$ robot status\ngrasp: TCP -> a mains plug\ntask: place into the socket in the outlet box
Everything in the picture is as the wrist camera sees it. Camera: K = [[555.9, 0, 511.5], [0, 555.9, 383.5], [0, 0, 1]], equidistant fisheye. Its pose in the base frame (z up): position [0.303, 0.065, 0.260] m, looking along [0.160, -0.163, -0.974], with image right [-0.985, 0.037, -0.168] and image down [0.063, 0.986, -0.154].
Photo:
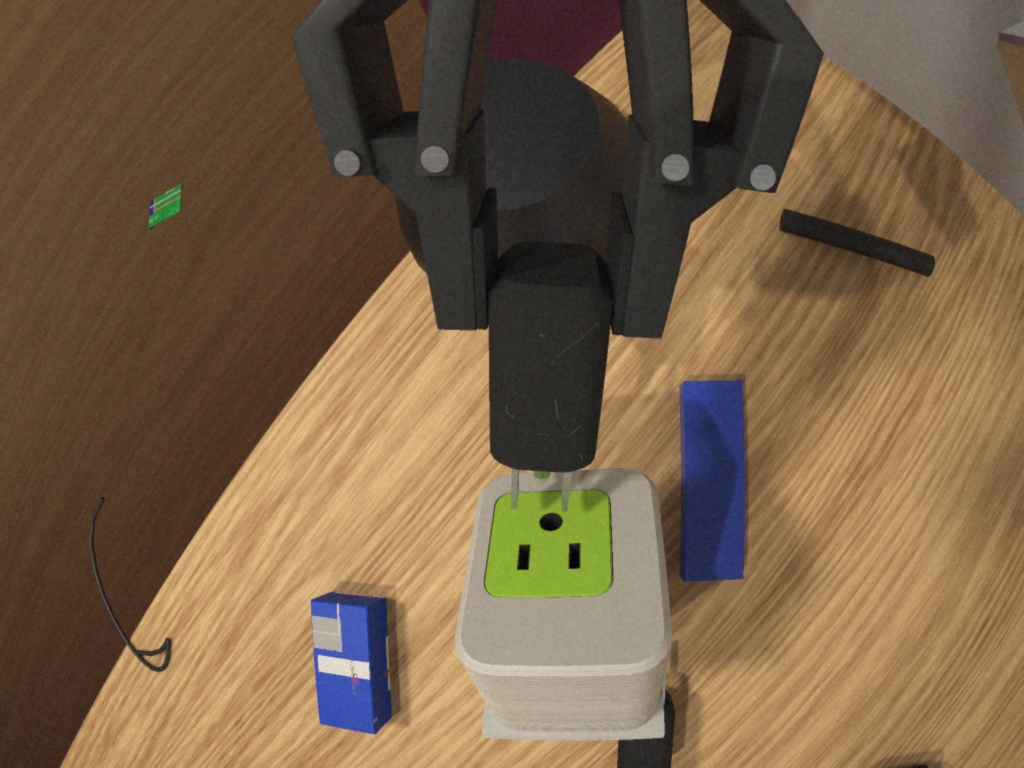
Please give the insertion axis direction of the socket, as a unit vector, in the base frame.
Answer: [0.00, 0.68, -0.74]
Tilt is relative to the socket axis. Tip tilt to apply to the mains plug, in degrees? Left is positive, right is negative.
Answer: -10°
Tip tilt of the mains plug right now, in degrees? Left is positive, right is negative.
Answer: +10°
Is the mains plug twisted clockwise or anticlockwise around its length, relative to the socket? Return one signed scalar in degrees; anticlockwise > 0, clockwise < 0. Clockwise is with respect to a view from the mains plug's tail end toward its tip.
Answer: +1
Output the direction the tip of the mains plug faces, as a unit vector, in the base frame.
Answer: [0.15, 0.75, -0.64]
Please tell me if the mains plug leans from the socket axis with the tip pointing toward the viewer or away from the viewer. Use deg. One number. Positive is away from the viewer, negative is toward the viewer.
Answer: -6
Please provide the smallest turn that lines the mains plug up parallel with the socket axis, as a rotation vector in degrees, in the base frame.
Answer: [-7, 6, 6]
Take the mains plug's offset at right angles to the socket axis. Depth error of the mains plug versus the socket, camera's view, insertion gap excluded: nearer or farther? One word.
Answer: farther
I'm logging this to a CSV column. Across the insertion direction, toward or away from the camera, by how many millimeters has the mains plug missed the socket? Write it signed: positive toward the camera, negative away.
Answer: -12.4
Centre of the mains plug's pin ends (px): (540, 489)
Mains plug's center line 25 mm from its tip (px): (545, 410)
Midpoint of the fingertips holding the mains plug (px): (550, 303)
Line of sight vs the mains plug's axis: 48°
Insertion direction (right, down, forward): [0.15, 0.78, 0.61]
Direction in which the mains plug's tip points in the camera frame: [-0.01, 0.85, 0.52]
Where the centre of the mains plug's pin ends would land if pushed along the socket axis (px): (543, 503)
